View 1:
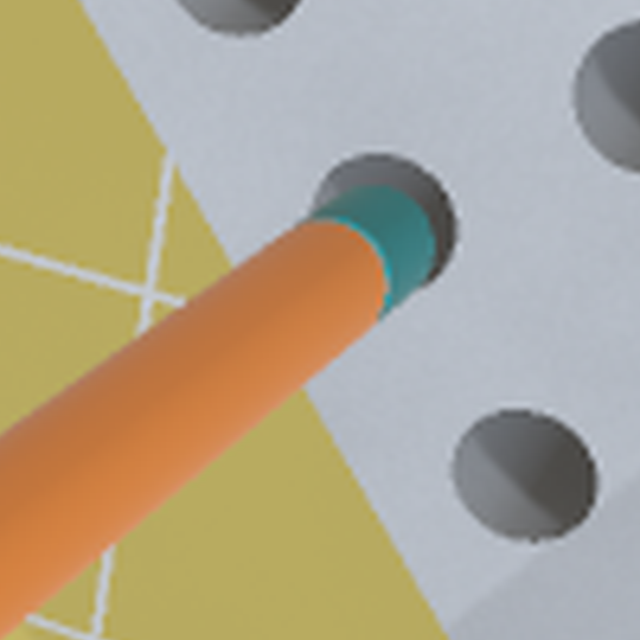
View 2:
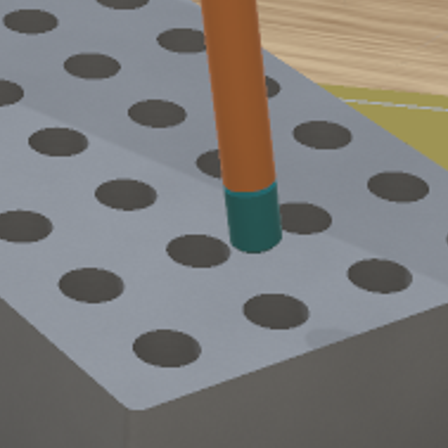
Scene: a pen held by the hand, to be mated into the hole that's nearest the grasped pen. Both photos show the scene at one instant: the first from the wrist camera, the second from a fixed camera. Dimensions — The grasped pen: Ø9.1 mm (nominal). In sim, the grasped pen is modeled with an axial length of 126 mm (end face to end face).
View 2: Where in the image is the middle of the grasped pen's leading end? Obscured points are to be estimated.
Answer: [256, 243]
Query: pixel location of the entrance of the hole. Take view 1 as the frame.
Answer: [382, 225]
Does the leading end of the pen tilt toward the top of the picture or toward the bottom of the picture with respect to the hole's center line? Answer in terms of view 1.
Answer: Down
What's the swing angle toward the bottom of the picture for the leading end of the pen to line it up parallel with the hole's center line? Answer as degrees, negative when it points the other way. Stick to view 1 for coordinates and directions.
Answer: -10.1
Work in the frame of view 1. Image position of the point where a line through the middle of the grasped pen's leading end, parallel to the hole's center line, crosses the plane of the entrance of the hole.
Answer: [428, 182]
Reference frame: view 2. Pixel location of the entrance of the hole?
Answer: [276, 311]
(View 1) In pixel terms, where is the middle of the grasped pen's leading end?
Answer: [376, 243]
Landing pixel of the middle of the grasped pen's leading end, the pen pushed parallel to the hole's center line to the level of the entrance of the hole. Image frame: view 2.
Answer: [251, 300]
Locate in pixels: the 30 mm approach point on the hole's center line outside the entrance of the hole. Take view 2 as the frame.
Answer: [290, 160]
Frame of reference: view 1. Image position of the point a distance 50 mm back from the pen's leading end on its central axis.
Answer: [127, 436]
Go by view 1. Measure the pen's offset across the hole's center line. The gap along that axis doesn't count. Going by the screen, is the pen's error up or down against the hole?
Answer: The error is up on the screen.
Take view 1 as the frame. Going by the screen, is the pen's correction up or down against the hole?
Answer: The correction is down on the screen.
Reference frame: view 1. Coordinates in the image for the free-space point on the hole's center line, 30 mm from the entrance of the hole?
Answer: [239, 393]
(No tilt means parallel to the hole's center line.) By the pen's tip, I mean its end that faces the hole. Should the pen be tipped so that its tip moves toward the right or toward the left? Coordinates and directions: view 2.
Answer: Its tip should move toward the left.
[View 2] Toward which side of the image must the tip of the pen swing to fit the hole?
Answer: Left
